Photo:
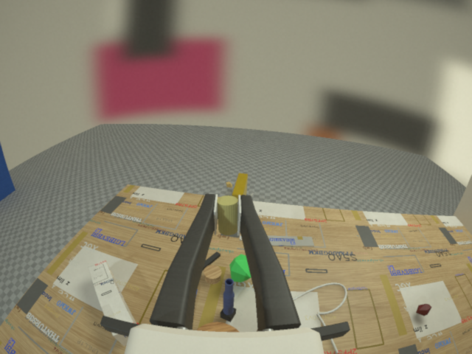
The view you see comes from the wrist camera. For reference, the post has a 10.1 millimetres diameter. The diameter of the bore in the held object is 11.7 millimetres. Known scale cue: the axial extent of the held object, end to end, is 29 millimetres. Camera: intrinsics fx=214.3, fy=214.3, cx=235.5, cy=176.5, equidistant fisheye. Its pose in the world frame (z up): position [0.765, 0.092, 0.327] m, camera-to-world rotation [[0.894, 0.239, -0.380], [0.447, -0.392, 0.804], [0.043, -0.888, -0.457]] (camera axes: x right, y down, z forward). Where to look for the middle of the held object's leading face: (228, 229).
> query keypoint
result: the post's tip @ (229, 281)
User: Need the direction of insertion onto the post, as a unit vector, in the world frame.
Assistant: [0.00, 0.00, -1.00]

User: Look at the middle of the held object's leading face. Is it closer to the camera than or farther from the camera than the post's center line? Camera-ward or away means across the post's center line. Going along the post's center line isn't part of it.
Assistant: Closer

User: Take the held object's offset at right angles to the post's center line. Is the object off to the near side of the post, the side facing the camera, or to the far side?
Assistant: near

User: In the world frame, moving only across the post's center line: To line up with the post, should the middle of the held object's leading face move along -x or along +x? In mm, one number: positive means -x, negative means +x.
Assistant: 0.1

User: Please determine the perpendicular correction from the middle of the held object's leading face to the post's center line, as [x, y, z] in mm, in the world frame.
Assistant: [-0.1, 6.2, 0.0]

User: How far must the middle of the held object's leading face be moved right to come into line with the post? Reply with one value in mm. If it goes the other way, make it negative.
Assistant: 2.7

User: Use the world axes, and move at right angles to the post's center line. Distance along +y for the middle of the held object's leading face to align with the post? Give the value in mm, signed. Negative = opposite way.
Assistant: 6.2

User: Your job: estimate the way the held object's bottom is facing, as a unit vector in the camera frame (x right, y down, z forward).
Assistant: [0.01, 0.93, 0.37]

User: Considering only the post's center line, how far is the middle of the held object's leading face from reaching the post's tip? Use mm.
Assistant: 86.5 mm

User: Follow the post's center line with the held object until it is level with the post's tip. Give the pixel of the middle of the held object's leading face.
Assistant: (226, 285)

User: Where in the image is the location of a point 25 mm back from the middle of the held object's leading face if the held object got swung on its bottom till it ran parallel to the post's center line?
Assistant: (228, 205)
